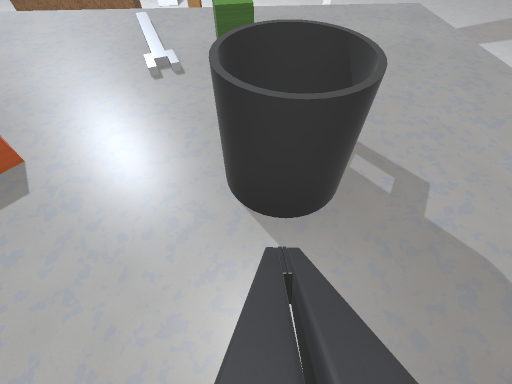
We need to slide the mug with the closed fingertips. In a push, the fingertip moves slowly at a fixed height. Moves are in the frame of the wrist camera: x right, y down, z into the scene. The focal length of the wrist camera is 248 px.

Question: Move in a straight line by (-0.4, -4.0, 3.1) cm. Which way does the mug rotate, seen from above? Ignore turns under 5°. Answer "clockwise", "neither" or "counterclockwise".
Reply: clockwise
